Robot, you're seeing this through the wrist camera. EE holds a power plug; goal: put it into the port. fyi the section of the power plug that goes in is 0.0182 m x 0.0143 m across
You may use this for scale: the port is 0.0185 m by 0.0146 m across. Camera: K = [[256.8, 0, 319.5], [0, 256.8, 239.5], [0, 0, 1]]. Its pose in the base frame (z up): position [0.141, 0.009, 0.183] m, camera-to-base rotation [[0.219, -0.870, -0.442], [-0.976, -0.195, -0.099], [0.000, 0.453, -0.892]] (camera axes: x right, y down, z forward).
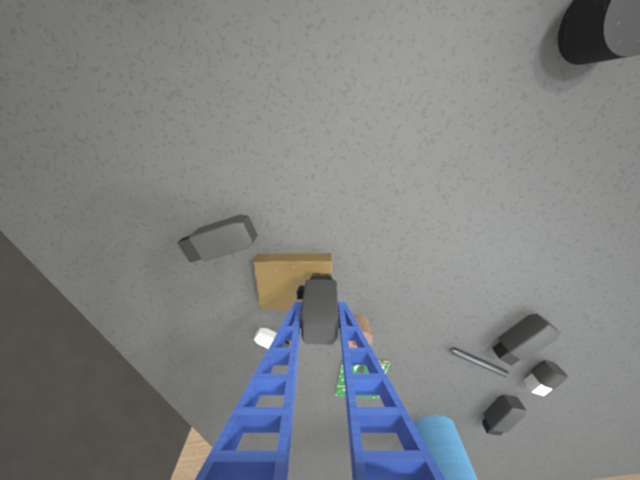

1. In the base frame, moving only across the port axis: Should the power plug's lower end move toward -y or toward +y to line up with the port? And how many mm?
+y, 7 mm

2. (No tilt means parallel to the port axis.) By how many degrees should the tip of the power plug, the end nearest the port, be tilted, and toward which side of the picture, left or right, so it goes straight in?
2° to the left

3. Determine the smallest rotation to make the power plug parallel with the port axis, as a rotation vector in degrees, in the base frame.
[2, -2, 0]

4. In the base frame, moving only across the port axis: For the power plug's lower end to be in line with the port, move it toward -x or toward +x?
-x

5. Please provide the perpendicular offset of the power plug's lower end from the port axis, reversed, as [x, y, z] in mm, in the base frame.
[-21.7, 6.7, 0.0]

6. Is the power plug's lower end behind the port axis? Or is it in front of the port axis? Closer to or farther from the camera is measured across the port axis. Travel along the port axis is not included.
in front

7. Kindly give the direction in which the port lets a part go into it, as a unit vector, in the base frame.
[0.00, 0.00, -1.00]

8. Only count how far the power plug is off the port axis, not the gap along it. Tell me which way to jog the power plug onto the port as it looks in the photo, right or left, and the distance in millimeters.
Left, 11 millimeters

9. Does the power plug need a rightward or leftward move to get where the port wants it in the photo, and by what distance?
Leftward, 11 mm

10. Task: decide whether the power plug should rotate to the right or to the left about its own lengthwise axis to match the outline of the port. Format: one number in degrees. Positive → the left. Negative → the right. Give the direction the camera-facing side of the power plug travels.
0

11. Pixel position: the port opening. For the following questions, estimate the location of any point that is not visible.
(307, 292)

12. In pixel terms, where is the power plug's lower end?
(321, 281)

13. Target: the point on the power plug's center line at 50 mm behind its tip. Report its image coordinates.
(319, 330)

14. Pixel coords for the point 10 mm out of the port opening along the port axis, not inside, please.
(307, 300)

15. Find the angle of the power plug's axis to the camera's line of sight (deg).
34°

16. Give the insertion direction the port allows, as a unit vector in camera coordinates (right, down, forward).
[0.00, -0.45, 0.89]

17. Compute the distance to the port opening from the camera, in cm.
21.7 cm

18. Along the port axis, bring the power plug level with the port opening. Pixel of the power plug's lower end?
(321, 272)
